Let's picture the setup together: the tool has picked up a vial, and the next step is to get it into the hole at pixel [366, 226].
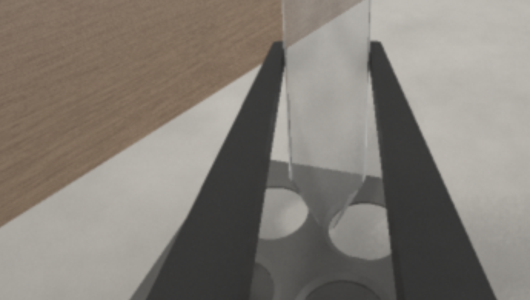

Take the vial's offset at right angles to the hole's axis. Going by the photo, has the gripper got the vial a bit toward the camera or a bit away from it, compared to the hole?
A bit toward the camera, 3.3 mm.

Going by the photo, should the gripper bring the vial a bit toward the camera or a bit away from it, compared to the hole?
A bit away from the camera, 3.3 mm.

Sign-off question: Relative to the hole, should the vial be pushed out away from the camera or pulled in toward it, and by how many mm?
Out away from the camera, 3.3 mm

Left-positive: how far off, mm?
12.6 mm

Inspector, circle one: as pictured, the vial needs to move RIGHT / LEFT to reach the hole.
Right

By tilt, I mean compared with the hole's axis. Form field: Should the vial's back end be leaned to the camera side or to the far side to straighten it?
The back end should be leaned 2° to the far side.

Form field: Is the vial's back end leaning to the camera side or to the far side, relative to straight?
The back end leans 2° to the camera side.
